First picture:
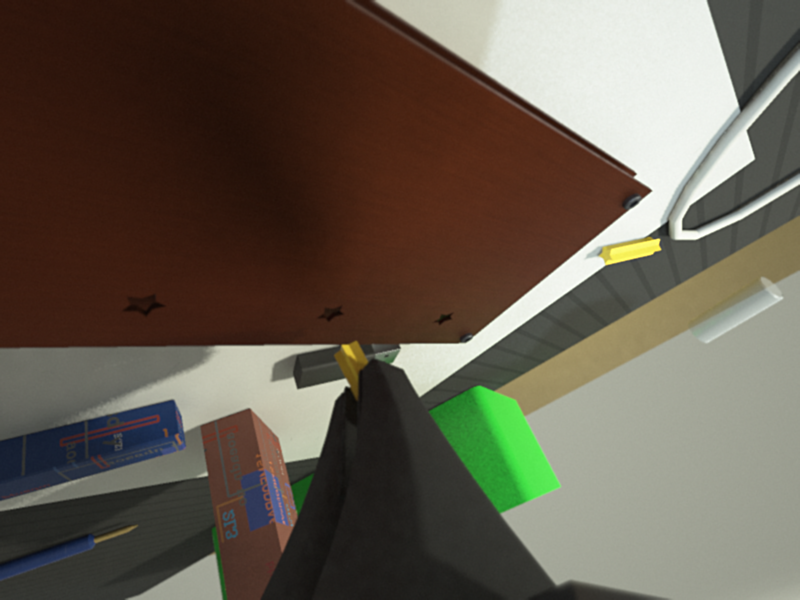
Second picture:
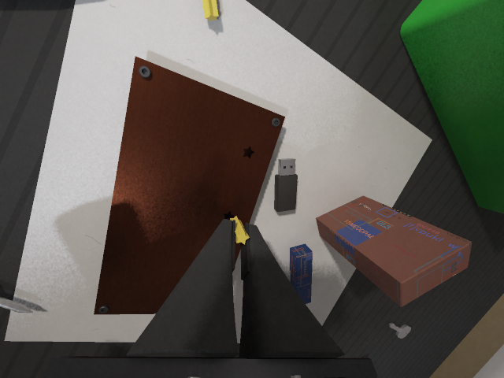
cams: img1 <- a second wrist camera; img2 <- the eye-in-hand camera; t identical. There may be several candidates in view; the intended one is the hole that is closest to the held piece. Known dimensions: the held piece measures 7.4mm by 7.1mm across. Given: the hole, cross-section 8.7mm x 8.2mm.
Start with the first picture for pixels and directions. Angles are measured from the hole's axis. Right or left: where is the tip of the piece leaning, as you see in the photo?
left
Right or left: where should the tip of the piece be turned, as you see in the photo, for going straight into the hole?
right
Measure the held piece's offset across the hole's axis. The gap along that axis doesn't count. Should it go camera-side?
Yes.
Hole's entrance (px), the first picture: (331, 313)
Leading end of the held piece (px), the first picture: (346, 349)
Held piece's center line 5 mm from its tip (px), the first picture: (354, 363)
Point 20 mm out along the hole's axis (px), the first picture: (353, 376)
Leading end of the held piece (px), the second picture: (234, 221)
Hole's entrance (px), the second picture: (228, 216)
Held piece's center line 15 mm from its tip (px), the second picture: (238, 229)
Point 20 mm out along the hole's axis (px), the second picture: (234, 230)
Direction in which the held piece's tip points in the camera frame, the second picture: [-0.24, -0.19, 0.95]
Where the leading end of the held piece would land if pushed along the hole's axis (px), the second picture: (231, 214)
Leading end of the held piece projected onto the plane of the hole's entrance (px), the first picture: (335, 317)
